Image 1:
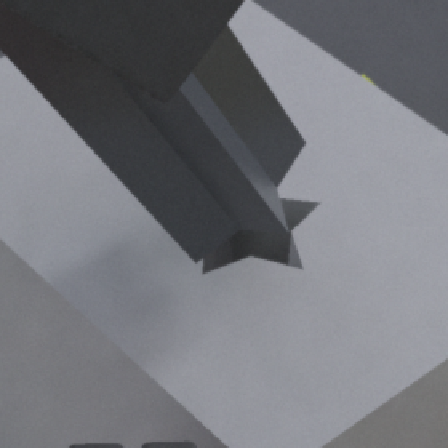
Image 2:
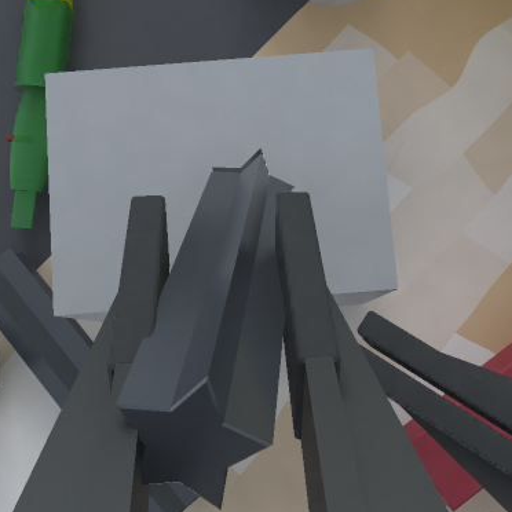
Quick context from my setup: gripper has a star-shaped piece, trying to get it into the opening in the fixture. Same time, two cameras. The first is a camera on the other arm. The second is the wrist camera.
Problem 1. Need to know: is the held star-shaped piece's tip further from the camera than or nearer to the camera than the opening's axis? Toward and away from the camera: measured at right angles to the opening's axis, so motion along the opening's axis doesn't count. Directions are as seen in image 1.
nearer
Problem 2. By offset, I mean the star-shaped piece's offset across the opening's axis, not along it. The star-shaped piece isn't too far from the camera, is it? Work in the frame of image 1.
No, it isn't.
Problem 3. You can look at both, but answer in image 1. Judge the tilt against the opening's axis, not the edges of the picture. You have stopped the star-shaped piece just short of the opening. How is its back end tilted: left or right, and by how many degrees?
Left, 25°
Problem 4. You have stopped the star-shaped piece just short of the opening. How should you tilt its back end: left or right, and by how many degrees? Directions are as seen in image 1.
Right, 25°
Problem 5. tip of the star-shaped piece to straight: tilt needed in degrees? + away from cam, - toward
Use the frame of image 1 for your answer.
-17°
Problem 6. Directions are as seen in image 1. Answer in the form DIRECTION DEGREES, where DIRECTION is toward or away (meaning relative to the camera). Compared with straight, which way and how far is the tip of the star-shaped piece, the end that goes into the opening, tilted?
away 17
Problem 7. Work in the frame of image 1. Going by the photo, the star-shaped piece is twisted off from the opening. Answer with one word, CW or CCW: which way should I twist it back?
CCW
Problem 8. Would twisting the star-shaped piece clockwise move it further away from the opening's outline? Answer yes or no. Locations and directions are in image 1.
Yes
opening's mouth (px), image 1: (246, 223)
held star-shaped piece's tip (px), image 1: (235, 192)
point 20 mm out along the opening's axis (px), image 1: (255, 71)
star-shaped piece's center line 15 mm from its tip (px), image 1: (174, 113)
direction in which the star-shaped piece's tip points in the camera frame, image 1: [0.42, 0.34, 0.84]
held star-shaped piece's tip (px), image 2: (250, 194)
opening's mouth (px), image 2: (250, 190)
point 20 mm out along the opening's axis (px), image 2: (247, 170)
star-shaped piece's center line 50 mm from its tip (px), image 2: (221, 315)
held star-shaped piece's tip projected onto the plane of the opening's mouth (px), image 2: (251, 199)
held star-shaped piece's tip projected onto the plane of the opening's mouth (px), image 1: (233, 231)
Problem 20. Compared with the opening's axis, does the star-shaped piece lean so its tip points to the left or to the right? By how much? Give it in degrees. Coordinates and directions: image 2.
right, 4 degrees
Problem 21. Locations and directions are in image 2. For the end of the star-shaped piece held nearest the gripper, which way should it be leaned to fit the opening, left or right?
right
